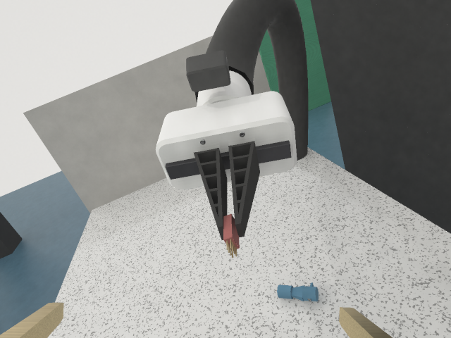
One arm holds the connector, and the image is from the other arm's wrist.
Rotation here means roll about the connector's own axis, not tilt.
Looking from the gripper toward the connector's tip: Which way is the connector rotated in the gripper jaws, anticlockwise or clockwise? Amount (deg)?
14.2 degrees clockwise

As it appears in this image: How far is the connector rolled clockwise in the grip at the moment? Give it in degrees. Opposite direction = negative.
-14.2
